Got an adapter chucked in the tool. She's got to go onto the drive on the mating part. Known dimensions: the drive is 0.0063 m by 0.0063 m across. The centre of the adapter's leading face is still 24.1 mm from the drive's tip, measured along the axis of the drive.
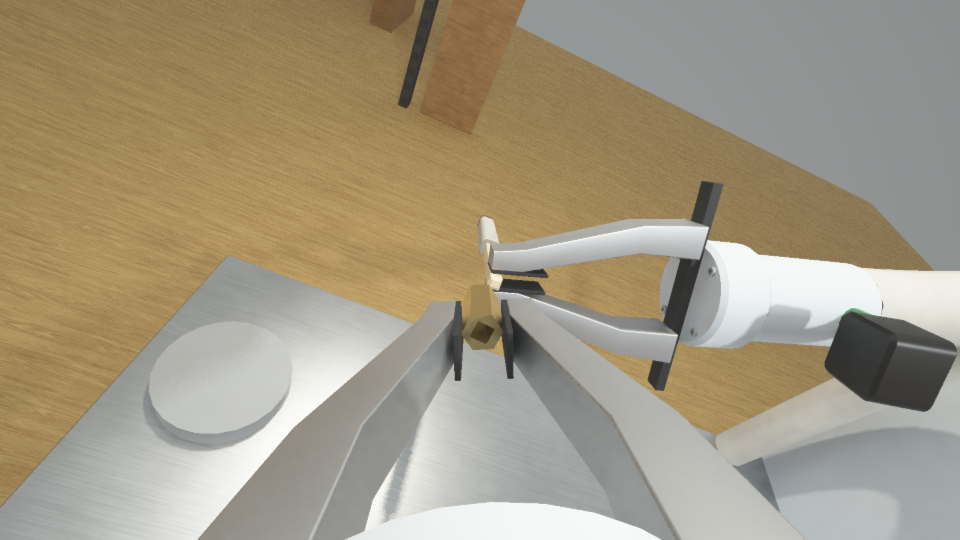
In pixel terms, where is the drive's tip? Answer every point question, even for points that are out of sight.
(494, 283)
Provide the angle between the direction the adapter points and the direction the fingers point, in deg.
0°
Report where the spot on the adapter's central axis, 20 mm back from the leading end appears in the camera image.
(481, 316)
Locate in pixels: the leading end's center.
(480, 298)
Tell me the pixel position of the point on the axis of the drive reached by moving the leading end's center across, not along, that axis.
(497, 301)
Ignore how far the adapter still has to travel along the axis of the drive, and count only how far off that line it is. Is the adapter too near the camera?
Yes
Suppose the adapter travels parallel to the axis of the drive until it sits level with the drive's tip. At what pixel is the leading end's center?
(480, 281)
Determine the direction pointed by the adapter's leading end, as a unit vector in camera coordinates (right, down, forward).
[-0.01, -0.28, 0.96]
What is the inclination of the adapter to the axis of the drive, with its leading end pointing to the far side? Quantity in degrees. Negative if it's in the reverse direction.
0
